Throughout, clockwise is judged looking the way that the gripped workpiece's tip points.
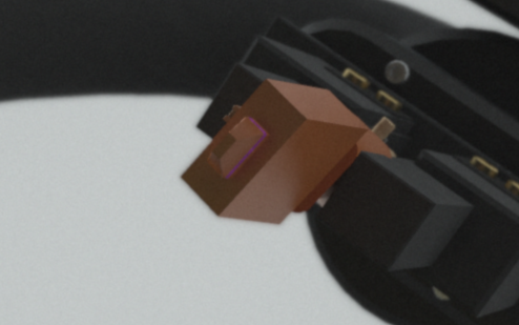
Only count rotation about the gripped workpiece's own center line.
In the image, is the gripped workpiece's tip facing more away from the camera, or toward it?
toward
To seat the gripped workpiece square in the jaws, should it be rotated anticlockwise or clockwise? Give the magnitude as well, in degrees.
9° clockwise
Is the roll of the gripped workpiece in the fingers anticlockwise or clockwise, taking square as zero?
anticlockwise
